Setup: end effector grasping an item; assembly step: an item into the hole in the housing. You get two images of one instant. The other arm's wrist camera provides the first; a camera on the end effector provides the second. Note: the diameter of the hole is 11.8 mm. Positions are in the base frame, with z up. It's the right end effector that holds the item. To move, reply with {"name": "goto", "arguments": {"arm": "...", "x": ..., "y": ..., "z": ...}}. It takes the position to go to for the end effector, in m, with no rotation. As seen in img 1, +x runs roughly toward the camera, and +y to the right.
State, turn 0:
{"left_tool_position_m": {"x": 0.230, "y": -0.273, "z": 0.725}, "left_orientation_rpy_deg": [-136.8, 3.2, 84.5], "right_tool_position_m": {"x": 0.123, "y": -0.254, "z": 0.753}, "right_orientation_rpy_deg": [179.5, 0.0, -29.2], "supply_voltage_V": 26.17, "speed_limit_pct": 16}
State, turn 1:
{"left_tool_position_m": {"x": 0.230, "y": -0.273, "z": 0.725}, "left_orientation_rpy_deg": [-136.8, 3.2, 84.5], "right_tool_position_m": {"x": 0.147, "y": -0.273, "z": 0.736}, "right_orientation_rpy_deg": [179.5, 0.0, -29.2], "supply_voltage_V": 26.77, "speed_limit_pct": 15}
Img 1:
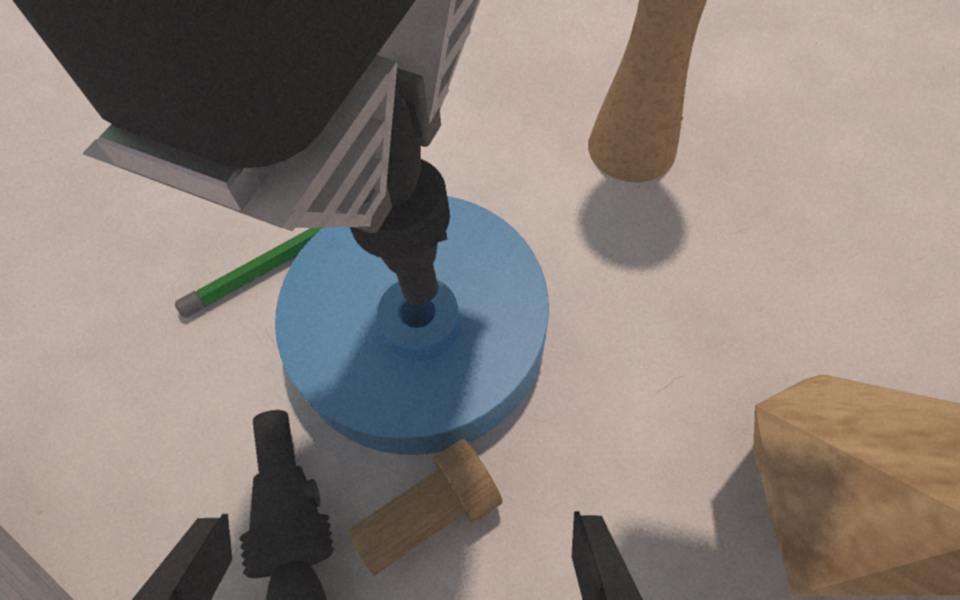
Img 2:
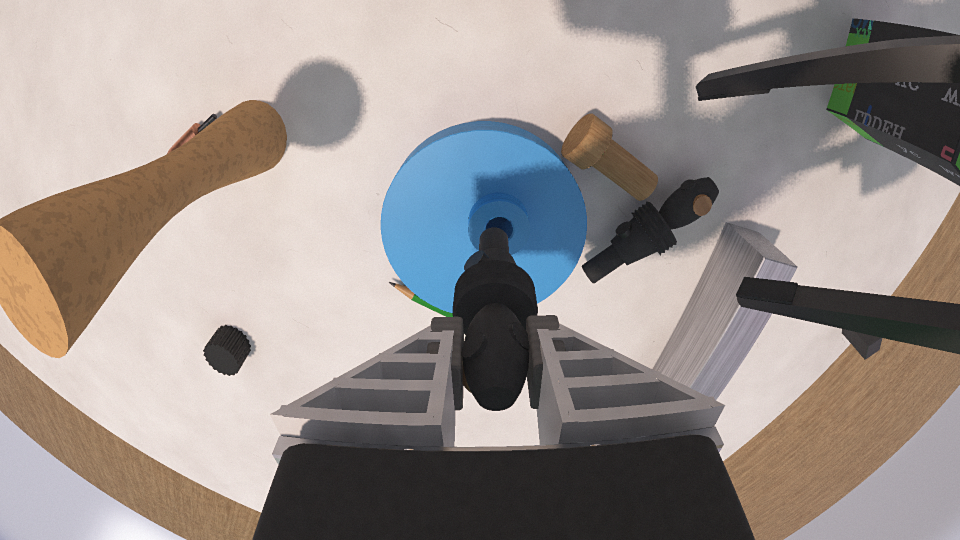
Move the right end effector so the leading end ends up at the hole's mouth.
{"name": "goto", "arguments": {"arm": "right", "x": 0.149, "y": -0.275, "z": 0.725}}
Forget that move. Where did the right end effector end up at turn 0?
{"x": 0.123, "y": -0.254, "z": 0.753}
